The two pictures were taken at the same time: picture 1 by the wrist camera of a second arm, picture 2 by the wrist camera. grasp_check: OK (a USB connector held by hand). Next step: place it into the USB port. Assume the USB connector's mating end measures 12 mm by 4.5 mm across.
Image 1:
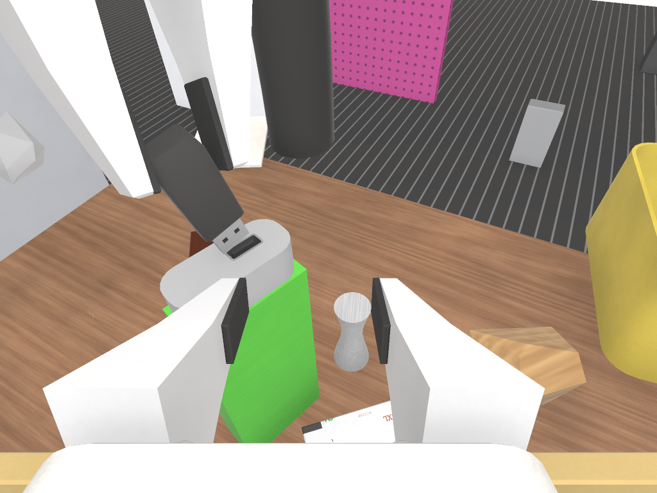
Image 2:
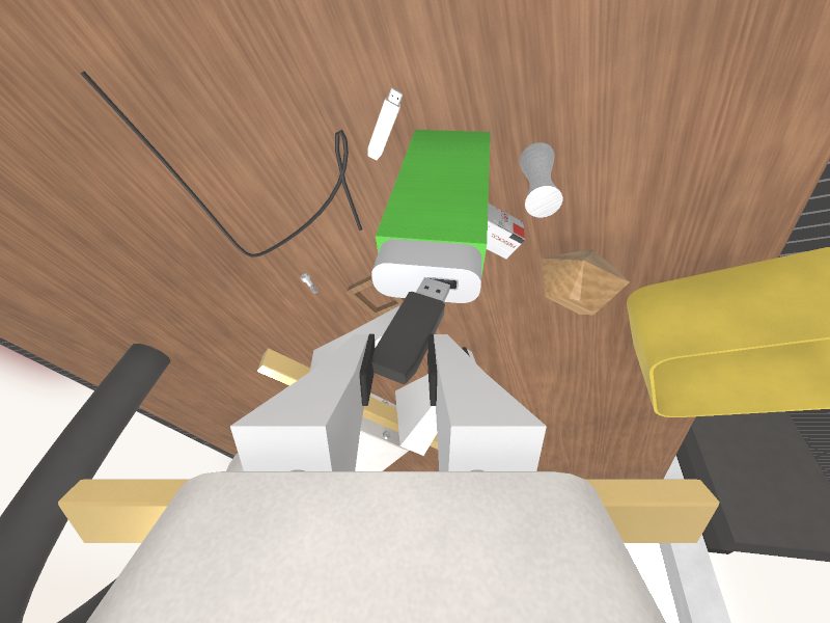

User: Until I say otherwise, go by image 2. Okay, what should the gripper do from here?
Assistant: Tilt the USB connector's back end 14 degrees to the right, pivoting on its tip. Move the USB connector 2.3 mm to the right and 2.1 mm further from the camera. Then slide it straight in.
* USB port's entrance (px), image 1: (243, 246)
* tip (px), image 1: (233, 240)
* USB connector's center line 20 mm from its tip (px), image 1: (209, 207)
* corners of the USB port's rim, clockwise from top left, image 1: (225, 251), (253, 234), (261, 241), (233, 259)
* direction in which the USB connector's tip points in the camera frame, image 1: [0.21, 0.53, 0.82]
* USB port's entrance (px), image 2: (442, 283)
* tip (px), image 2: (437, 284)
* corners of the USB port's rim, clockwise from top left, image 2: (428, 278), (457, 280), (456, 288), (428, 286)
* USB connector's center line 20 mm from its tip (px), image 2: (419, 316)
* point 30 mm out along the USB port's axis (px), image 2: (434, 337)
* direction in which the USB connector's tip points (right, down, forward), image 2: [0.40, -0.71, 0.58]
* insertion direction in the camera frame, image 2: [0.15, -0.75, 0.64]
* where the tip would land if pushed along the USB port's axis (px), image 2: (437, 279)
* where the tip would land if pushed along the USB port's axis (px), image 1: (235, 246)
